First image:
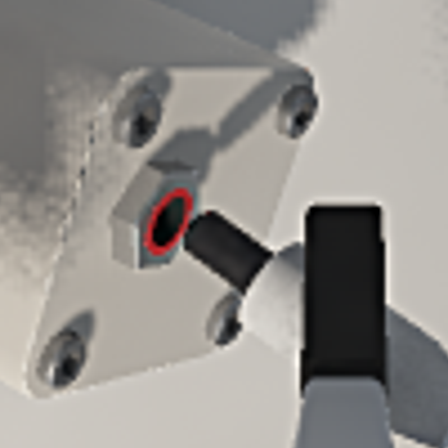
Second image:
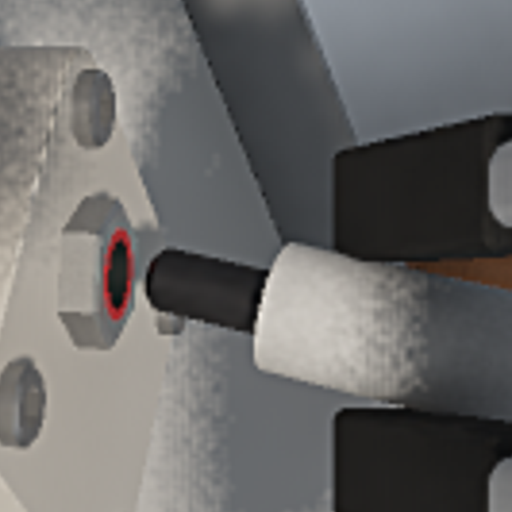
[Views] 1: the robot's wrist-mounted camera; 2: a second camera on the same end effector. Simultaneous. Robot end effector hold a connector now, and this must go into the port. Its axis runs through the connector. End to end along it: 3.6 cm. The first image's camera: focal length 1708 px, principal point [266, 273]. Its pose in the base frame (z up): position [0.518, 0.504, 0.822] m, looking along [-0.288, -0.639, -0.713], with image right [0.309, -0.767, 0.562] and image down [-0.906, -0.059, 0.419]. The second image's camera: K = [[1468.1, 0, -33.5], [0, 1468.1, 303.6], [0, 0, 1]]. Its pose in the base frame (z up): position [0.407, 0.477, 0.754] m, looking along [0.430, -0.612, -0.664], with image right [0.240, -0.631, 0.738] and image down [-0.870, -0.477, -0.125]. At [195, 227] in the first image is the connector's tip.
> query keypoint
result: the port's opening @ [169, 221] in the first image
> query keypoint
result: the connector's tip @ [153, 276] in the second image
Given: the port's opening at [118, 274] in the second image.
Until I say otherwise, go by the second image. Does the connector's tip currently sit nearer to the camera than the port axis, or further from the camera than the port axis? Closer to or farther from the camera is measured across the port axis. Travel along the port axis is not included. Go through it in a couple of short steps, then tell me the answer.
The second image: tip at [153, 276], port at [118, 274]
The first image: tip at [195, 227], port at [169, 221]
Let g be the gap along the axis, d the offset away from the second image's camera, and s the offset downward in the second image
s ≈ 0.0 mm
In the second image it looks 3.0 mm out along the axis: 0.96 g + 0.29 d = 3.0
In the first image it looks -0.8 mm across the axis (down is positive): -0.74 d + 0.67 s = -0.8
Solving: g = 2.8 mm, d = 1.1 mm
Final answer: Further
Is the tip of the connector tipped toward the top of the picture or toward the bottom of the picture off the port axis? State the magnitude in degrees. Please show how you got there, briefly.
Tip at [153, 276]
20 mm back along its center line: [385, 332]
If it were straight, that would be at [394, 290]
The difference has a component of 42.6 px toward the bottom of the picture
At about 12.47 px/mm, that's 42.6 / 12.47 = 3.4 mm
Its tail end leans asin(3.4 / 20) = 10° that way, so its tip points toward the top of the picture
Final answer: 10 deg up
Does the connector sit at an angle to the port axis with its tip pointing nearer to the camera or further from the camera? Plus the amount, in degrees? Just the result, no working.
3 deg further
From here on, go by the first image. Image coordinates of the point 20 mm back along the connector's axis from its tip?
[337, 332]
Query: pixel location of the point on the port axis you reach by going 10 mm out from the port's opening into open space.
[242, 259]
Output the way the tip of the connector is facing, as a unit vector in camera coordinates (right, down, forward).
[-0.76, -0.56, 0.33]
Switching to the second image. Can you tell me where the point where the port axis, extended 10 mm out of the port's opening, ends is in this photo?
[233, 281]
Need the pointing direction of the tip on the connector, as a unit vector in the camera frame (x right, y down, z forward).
[-0.87, -0.23, 0.43]
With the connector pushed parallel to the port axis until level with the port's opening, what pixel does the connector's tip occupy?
[121, 274]
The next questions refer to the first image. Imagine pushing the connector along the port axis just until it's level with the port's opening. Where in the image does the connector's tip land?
[175, 216]
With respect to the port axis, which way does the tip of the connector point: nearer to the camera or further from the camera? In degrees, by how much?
5 deg nearer
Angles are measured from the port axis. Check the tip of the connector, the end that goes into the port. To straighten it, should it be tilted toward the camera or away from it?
Away from it
